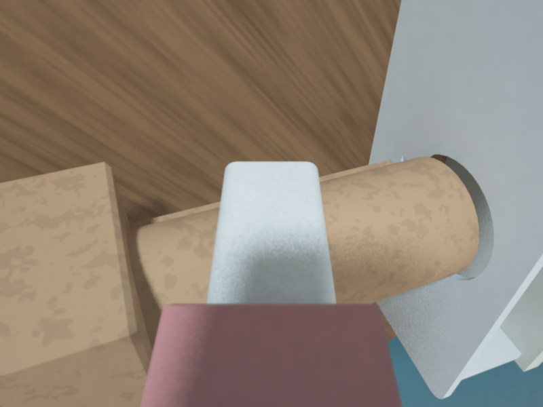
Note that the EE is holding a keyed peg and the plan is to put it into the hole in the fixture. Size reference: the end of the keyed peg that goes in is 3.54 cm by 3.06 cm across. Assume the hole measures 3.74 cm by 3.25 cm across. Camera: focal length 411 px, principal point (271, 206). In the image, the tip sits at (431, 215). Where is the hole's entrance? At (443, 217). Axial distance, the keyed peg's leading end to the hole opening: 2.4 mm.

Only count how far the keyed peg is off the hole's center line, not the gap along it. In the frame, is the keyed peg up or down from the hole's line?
It's up from the line in the frame.

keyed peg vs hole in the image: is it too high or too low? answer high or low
high

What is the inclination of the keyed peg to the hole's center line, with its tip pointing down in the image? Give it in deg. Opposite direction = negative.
-2

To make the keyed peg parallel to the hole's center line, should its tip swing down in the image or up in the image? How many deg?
down, 2°
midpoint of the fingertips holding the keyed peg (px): (271, 227)

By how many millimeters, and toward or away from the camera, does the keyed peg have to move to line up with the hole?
0.8 mm toward the camera.
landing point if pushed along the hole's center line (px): (440, 213)

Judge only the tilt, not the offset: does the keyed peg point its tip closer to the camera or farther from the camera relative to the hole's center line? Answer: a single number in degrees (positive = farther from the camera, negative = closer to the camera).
2
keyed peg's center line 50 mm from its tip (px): (245, 271)
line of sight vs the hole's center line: 55°
